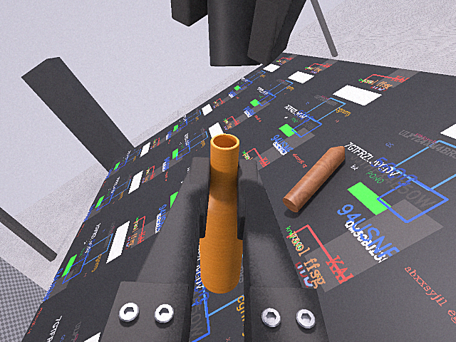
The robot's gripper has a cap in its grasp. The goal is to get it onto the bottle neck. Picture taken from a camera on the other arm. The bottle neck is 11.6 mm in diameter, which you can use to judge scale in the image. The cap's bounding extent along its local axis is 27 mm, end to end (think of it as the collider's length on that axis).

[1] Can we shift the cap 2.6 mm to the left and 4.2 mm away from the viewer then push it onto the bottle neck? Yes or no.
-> No. That move goes the wrong way. Swing the cap's back end 4° to the right and 18° toward the viewer, pivoting on its leading end. Move the cap 2.6 mm to the left and 4.2 mm toward the viewer. Then push it straight on.

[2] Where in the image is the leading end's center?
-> [235, 65]

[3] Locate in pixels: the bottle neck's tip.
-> [225, 141]

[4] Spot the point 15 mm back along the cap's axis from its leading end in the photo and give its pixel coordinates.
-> [234, 16]

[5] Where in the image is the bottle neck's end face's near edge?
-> [224, 149]

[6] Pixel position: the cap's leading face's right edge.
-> [260, 64]

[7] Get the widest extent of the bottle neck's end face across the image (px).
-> 29 px

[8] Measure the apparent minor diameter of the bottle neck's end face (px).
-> 16 px

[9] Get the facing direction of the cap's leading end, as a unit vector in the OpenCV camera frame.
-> [0.02, 0.93, 0.36]

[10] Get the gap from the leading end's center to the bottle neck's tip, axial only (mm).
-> 28.6 mm

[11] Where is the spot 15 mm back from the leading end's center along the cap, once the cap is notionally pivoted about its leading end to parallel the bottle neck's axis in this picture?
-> [237, 17]

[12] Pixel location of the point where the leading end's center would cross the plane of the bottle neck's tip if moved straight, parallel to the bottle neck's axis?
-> [231, 135]

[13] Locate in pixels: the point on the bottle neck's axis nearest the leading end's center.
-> [227, 69]
